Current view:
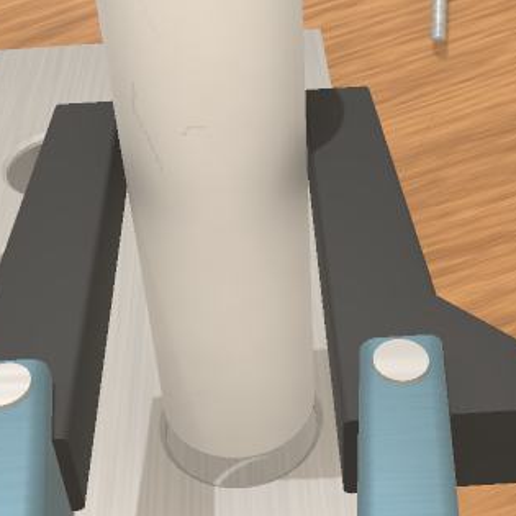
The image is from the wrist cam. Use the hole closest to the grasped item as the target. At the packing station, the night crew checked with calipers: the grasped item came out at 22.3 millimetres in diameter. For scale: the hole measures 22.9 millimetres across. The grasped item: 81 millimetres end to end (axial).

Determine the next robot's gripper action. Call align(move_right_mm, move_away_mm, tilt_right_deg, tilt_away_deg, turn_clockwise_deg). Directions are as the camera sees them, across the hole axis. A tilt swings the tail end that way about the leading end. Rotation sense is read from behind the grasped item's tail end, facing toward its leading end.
align(-0.1, 0.0, 0, 0, 0)
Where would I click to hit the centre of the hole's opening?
(241, 418)
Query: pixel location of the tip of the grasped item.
(240, 404)
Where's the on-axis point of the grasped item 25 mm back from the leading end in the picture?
(228, 280)
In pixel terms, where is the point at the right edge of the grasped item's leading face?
(300, 397)
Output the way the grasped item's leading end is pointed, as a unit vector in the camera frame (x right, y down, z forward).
[0.04, 0.81, 0.59]
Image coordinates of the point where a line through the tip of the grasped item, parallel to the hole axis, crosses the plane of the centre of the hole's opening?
(241, 418)
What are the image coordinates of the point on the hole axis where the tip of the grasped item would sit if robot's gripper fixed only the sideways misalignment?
(239, 404)
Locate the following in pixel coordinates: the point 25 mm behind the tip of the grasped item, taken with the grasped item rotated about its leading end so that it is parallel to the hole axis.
(227, 280)
